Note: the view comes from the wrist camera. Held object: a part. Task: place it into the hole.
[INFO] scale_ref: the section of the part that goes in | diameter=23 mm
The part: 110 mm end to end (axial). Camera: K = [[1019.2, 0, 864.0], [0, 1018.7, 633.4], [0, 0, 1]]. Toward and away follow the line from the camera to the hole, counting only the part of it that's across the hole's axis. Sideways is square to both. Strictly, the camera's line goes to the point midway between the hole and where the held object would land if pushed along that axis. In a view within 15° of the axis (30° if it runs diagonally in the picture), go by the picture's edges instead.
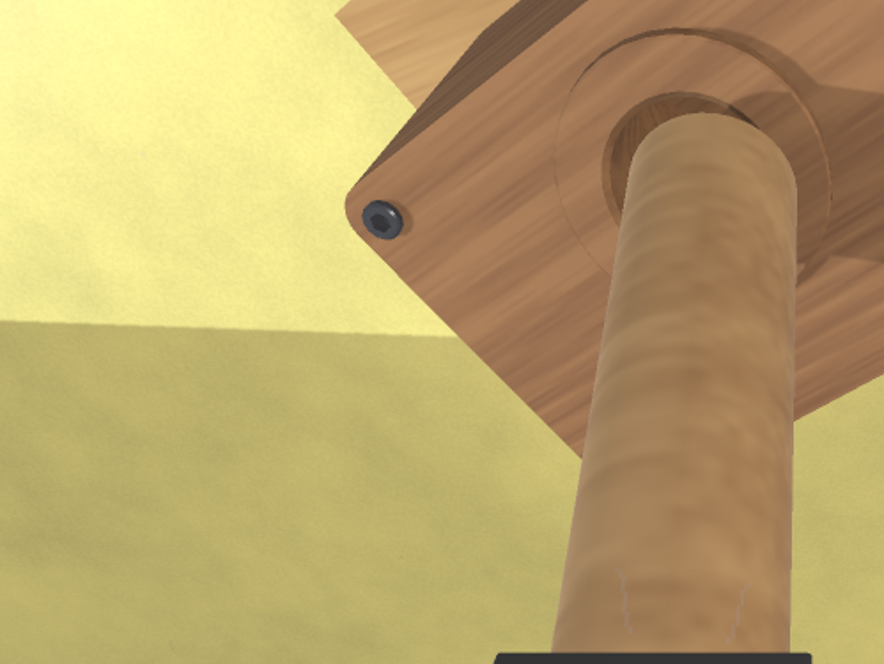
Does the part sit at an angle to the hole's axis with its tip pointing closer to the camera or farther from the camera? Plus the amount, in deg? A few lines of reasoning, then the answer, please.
Tip at (713, 193)
50 mm back along its center line: (690, 466)
If it were straight, that would be at (664, 396)
The difference has a component of 65.6 px farther from the camera
At about 7.55 px/mm, that's 65.6 / 7.55 = 8.7 mm
Its tail end leans asin(8.7 / 50) = 10° that way, so its tip points closer to the camera
Answer: 10° closer
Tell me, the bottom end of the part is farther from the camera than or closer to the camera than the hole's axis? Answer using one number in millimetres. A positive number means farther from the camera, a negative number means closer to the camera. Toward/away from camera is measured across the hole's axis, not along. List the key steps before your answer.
Tip at (713, 193), hole at (693, 189)
Gap along the axis ≈ 4.9 mm
Pushed straight in, it lands at (717, 178)
Its miss has a component of 18.0 px closer to the camera
Scale that way ≈ 6.89 px/mm
Offset = 18.0 / 6.89 = 2.6 mm
Answer: -2.6
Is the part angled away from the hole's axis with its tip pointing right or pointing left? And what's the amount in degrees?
5° left
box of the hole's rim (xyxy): [608, 100, 777, 268]
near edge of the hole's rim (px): (714, 105)
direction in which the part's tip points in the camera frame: [-0.03, -0.84, 0.54]
